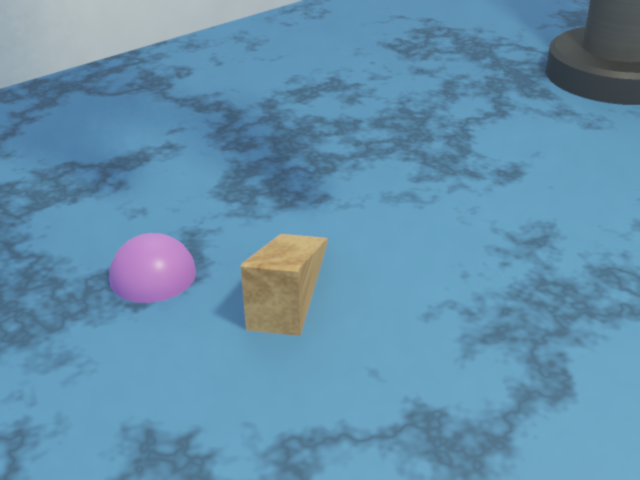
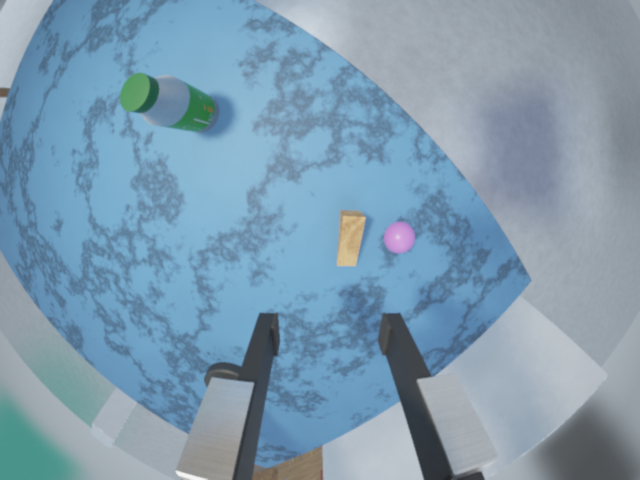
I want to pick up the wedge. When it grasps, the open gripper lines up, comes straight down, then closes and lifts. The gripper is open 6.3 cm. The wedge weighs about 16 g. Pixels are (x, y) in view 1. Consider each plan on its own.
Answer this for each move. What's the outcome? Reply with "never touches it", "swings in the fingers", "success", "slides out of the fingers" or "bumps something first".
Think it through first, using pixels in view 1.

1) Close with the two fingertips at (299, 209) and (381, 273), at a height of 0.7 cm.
Way in: clear.
The fingers overlap it by 0.3 cm from their tips.
They meet a corner or a slope.
That's too steep for friction to hold.
Answer: slides out of the fingers

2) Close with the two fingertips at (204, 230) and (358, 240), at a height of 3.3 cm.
Way in: clear.
Between the pads: nothing. They close 0.4 cm short of it.
Answer: never touches it

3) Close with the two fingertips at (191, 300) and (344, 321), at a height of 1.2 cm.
Way in: clear.
The fingers overlap it by 2.0 cm from their tips.
Width at the pads: 2.1 cm
Once gripped, the pads press on it head-on.
Weight: about 16 g
Center of mass: (284, 275), 2.1 cm horizontally from the middle of where it's gripped
The pads can hold that.
Answer: success

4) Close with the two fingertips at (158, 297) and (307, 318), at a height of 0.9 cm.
Way in: a finger hits the dome at (142, 269).
Answer: bumps something first

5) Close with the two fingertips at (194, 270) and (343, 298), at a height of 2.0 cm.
Way in: clear.
The fingers overlap it by 1.2 cm from their tips.
Width at the pads: 2.3 cm
Once gripped, the pads press on it head-on.
Weight: about 16 g
Center of mass: (284, 275), 1.8 cm horizontally from the middle of where it's gripped
The pads can hold that.
Answer: success
